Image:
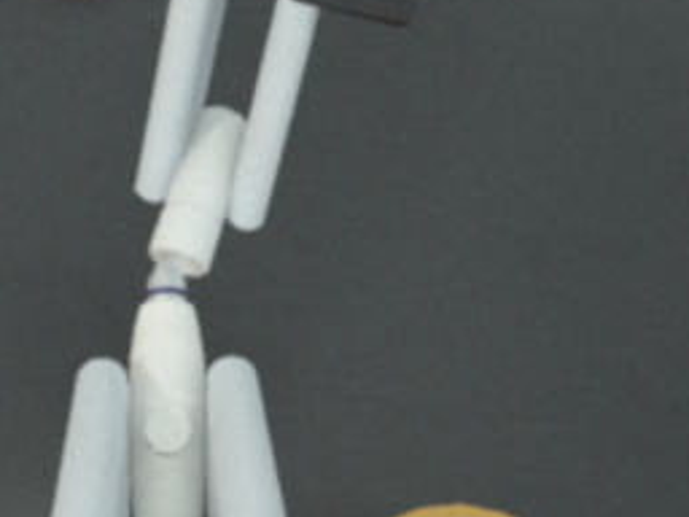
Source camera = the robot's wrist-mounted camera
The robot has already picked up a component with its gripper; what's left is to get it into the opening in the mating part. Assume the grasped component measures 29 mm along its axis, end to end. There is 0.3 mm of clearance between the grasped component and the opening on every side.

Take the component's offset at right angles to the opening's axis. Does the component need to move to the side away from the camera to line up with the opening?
Yes

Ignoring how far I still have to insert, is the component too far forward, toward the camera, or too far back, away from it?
It's too far forward.

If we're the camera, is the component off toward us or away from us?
toward us

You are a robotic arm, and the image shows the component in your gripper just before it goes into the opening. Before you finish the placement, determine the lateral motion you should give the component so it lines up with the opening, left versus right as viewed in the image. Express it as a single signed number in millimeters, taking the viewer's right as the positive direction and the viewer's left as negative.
+1.3 mm

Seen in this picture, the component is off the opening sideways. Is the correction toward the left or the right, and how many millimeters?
Toward the right, 1.3 mm

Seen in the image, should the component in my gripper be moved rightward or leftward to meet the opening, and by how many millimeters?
Rightward, 1.3 mm

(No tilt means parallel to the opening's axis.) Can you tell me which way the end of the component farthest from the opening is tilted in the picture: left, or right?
Right

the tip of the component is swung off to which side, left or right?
left
